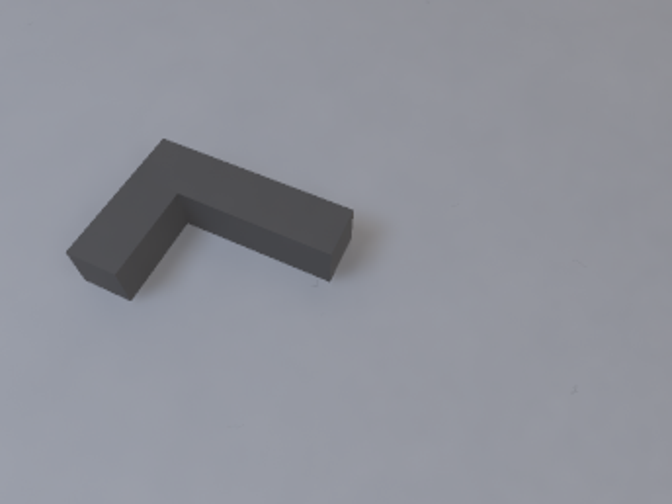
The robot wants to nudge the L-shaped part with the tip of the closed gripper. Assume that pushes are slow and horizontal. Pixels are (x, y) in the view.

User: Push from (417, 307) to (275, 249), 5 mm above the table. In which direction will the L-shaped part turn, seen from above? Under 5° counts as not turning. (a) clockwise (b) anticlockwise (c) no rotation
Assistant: c
